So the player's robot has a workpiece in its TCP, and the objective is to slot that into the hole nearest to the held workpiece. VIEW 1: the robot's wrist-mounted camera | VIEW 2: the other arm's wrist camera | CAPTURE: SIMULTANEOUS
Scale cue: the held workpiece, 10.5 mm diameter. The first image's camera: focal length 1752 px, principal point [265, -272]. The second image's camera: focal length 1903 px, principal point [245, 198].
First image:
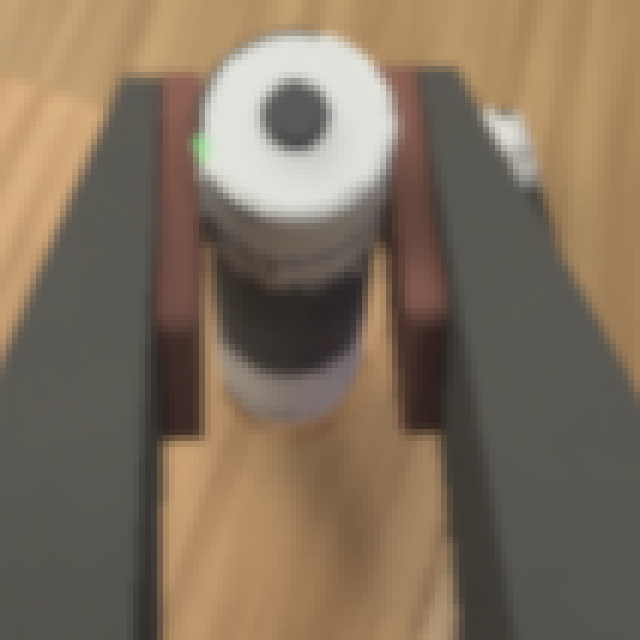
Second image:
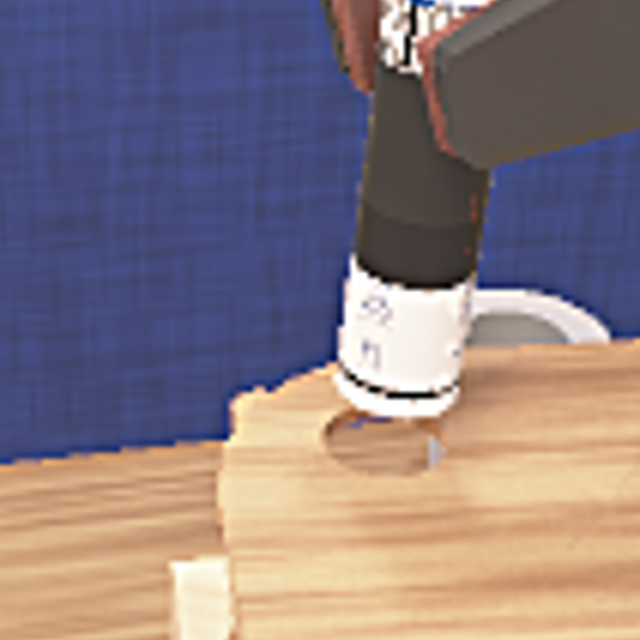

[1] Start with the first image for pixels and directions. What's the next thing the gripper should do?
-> Swing the workpiece's upper end 5° away from the camera, pivoting on its tip. Shift the workpiece 0.6 mm away from the camera. Then push it straight in.
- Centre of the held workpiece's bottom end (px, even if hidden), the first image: [289, 348]
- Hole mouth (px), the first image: [295, 367]
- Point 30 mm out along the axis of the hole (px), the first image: [288, 194]
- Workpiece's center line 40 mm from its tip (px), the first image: [294, 147]
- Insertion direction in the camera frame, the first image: [0.03, 0.64, 0.77]
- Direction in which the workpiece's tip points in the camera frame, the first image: [0.00, 0.56, 0.83]
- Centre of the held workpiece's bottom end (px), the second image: [395, 389]
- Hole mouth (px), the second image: [384, 439]
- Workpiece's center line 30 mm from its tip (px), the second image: [442, 66]
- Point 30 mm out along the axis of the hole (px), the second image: [403, 135]
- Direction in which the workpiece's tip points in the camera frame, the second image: [-0.09, 0.90, 0.43]
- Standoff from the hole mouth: 5.4 mm
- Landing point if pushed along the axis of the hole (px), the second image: [392, 440]
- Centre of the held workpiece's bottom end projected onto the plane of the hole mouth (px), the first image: [290, 375]
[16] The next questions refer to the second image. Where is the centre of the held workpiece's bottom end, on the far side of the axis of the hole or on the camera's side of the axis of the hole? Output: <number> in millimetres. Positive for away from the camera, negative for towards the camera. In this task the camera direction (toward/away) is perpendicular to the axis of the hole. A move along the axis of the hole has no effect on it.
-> 0.0
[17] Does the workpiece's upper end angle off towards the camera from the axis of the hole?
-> No
